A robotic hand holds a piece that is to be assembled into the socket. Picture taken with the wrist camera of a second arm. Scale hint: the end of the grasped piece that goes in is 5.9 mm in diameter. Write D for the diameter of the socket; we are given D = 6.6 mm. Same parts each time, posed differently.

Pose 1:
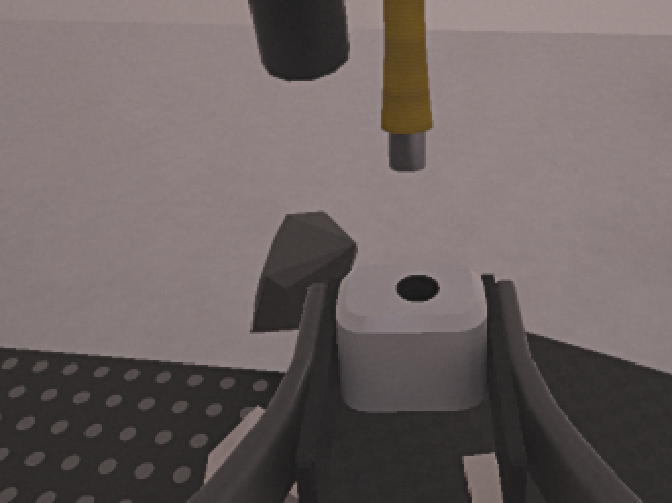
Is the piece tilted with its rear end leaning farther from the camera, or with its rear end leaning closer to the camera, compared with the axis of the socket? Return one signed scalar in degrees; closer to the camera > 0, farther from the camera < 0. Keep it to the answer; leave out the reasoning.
-6
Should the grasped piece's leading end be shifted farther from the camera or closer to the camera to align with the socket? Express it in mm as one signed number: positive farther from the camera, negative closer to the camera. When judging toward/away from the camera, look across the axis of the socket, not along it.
-1
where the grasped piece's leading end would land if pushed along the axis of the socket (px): (411, 285)
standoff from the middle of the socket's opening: 21 mm

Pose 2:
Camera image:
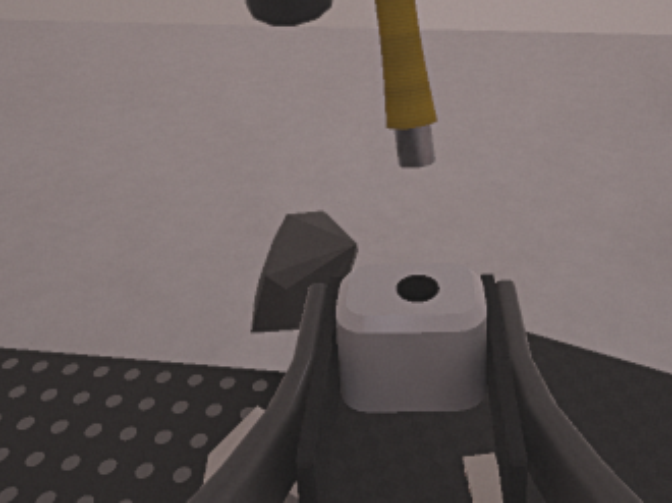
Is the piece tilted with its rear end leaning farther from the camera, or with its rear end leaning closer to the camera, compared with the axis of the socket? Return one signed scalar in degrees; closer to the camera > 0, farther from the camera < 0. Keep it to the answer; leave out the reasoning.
-13
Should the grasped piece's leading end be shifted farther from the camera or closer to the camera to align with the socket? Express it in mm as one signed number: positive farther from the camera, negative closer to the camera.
-1
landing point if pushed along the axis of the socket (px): (420, 283)
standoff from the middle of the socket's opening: 21 mm

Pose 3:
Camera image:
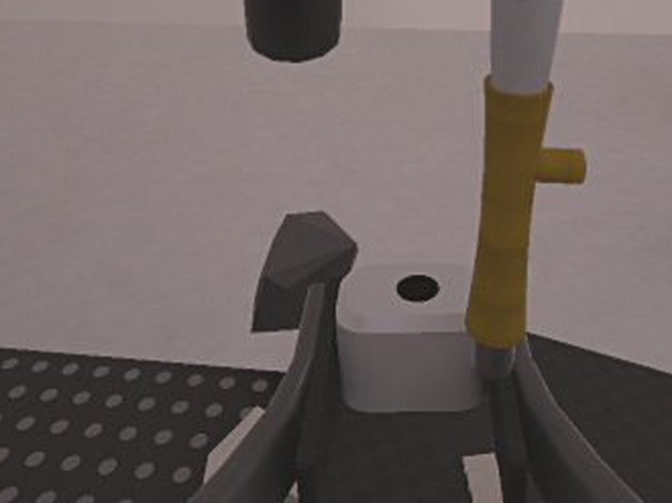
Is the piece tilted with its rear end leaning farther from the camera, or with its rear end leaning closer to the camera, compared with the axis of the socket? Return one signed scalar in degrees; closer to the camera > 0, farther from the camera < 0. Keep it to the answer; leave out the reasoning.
3
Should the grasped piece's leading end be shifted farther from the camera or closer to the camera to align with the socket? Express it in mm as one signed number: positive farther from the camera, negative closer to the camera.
17
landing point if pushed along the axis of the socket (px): (491, 367)
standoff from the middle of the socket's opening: 1 mm

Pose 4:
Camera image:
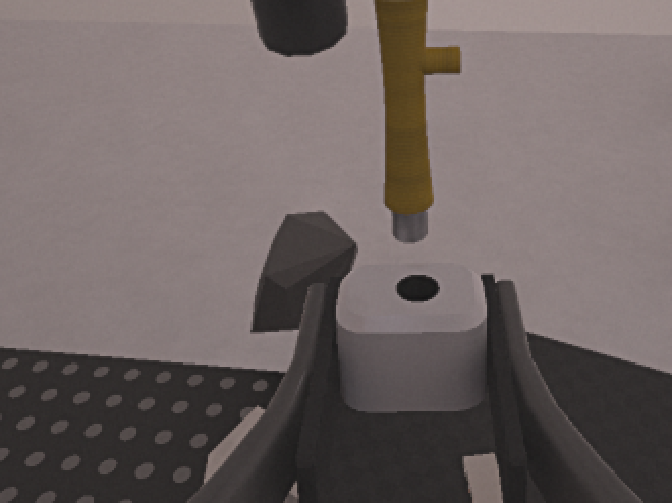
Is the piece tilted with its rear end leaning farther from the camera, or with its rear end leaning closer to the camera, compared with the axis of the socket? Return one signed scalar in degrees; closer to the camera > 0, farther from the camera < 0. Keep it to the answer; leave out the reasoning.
4
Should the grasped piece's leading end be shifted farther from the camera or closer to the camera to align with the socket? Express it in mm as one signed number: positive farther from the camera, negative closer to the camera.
-4
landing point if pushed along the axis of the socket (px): (411, 274)
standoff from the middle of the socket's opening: 8 mm

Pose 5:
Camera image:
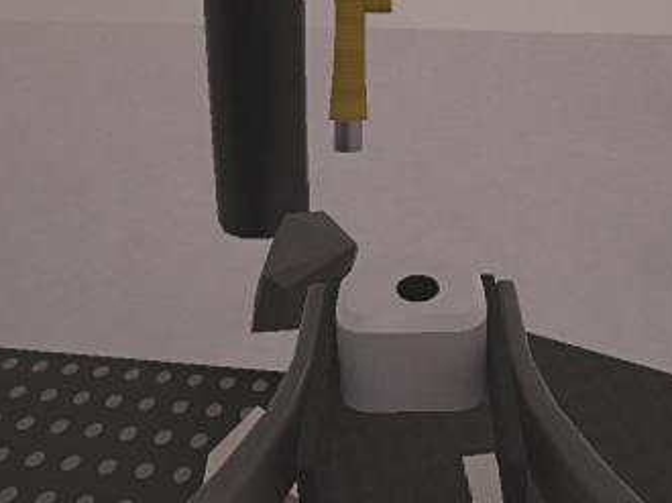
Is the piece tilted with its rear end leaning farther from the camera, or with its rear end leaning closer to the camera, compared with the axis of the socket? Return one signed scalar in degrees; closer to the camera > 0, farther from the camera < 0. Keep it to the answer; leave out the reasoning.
-18
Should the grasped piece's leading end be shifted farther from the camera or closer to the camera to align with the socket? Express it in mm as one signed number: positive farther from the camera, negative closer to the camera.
-30
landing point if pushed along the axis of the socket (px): (350, 199)
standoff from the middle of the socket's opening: 11 mm

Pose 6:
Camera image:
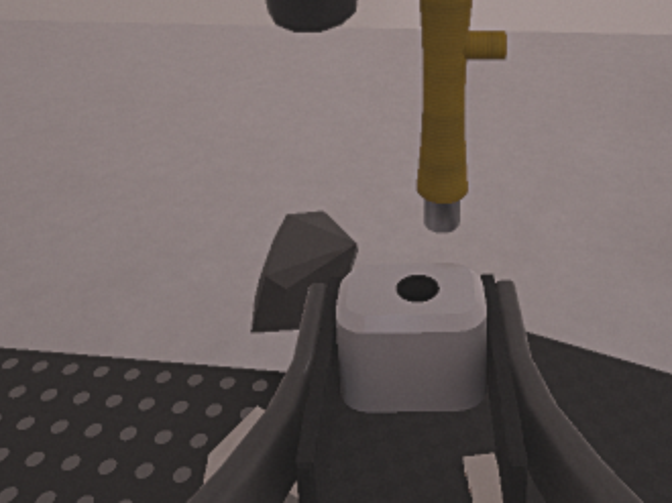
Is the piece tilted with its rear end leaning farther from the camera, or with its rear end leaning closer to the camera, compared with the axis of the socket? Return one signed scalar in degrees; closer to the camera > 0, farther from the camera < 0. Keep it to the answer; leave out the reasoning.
6
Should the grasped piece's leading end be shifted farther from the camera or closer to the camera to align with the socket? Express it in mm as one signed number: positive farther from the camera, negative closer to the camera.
-1
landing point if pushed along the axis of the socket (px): (442, 285)
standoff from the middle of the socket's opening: 11 mm

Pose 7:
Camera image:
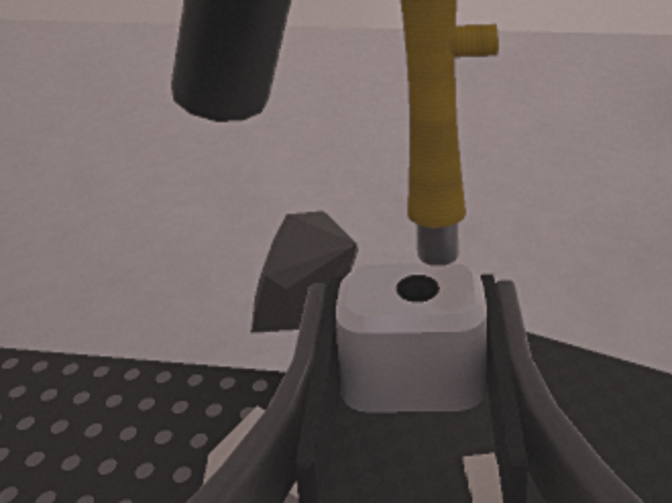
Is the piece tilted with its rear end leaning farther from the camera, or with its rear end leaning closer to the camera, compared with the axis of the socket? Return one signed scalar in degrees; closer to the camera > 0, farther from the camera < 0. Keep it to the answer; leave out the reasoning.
-3
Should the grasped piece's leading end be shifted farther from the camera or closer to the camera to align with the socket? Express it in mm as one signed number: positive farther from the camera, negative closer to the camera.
12
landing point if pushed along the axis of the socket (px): (440, 341)
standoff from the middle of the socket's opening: 14 mm

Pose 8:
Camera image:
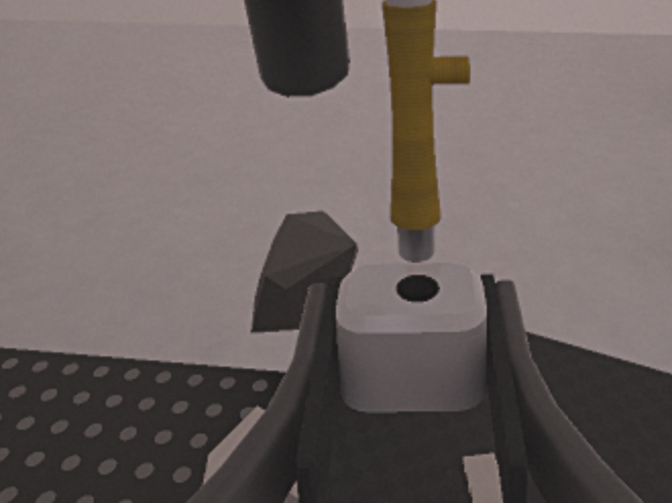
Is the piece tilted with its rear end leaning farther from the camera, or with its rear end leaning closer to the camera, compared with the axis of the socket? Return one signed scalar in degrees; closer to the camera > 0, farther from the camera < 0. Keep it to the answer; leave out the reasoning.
0
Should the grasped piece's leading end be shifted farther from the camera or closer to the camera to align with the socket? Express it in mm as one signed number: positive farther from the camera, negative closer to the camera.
0
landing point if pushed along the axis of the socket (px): (417, 288)
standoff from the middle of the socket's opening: 7 mm
